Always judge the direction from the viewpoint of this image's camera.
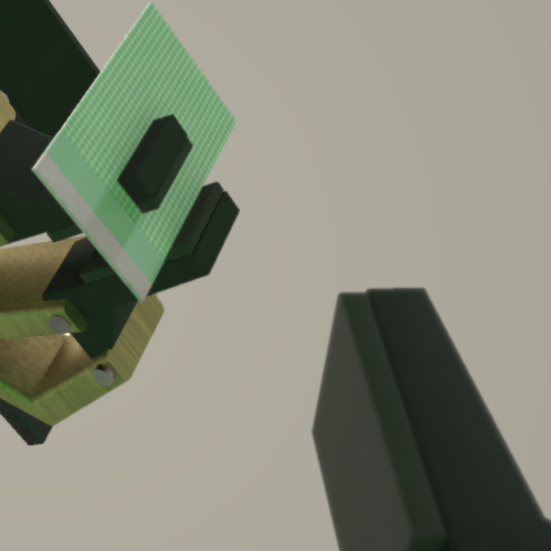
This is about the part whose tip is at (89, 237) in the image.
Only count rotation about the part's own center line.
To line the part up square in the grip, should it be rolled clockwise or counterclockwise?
clockwise
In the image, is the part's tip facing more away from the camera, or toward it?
toward
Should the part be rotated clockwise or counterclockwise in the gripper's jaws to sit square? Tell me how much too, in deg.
2° clockwise
